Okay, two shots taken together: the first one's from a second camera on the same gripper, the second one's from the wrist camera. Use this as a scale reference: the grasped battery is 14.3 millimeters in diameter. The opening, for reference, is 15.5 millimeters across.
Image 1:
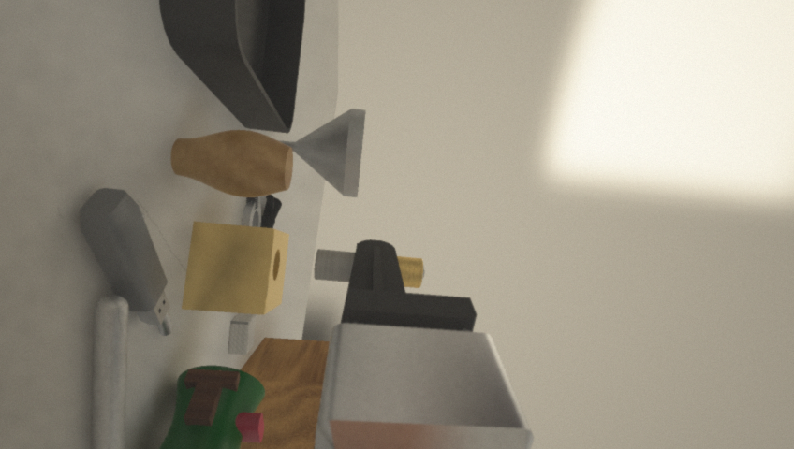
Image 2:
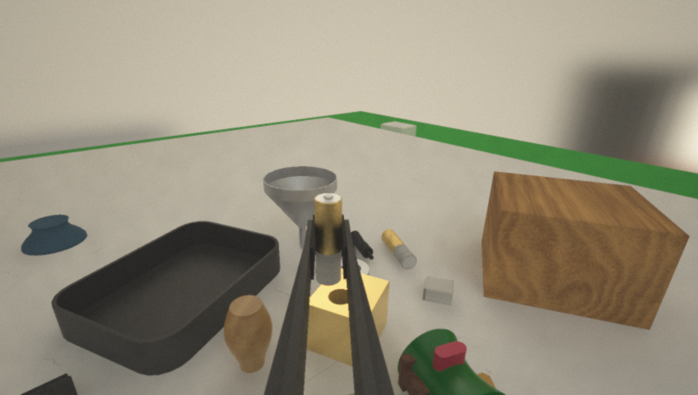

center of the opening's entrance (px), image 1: [276, 264]
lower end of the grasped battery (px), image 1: [316, 264]
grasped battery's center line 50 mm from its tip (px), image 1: [421, 273]
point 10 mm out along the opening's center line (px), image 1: [297, 266]
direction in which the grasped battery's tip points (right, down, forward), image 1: [-0.99, -0.10, -0.10]
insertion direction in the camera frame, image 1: [-0.99, -0.10, -0.10]
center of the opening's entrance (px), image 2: [340, 296]
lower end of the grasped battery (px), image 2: [328, 278]
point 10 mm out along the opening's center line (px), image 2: [340, 283]
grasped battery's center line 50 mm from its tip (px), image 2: [328, 197]
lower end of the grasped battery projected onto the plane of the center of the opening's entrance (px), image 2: [328, 306]
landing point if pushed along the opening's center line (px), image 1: [272, 260]
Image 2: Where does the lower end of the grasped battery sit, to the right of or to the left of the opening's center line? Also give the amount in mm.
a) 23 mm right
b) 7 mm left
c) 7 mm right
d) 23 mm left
b
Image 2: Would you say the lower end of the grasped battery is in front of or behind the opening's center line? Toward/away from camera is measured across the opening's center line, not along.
in front
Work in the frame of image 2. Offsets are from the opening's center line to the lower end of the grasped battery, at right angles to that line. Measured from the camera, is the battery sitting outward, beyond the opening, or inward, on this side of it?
Inward
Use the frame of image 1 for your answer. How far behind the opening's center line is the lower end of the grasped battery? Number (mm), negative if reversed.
-12
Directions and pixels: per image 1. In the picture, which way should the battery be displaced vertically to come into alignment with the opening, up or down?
Down
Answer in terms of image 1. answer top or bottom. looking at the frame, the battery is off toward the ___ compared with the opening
top
